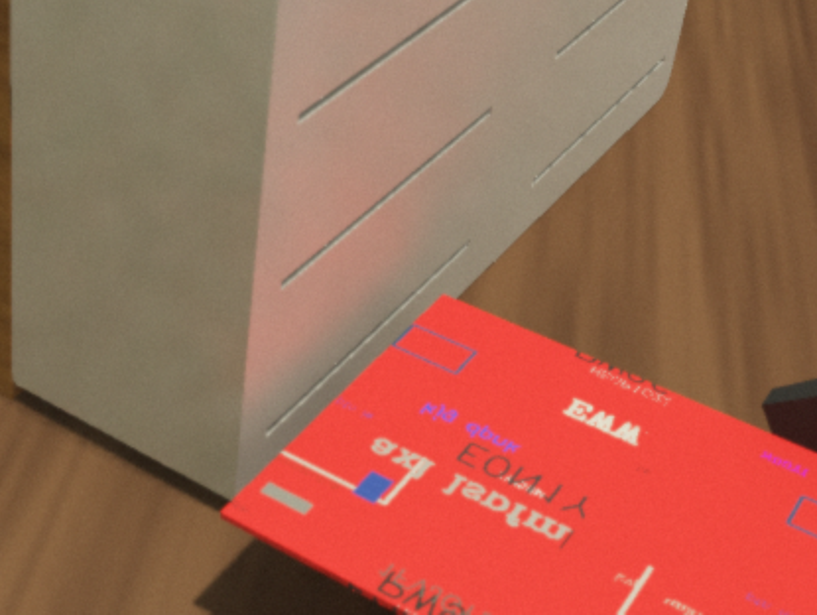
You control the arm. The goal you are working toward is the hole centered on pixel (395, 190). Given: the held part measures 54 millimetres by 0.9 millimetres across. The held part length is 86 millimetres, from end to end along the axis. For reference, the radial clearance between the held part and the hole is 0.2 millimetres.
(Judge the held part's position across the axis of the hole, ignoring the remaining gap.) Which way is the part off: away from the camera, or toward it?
toward
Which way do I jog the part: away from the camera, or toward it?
away
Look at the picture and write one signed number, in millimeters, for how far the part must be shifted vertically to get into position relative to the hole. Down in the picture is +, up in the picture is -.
-26.7 mm
